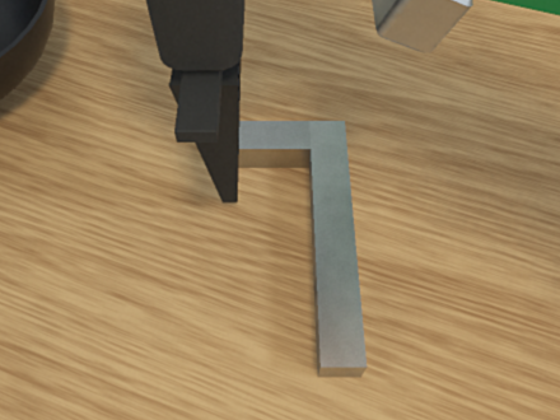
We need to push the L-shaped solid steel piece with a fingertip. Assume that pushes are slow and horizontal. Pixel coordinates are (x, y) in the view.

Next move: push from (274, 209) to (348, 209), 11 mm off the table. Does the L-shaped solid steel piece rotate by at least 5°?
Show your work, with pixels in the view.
In the view, it goes mostly right.
The center of mass is at (315, 211).
The push's line passes through the center of mass.
Pushing right, through the center of mass, slides it with almost no turn.
Answer: No.
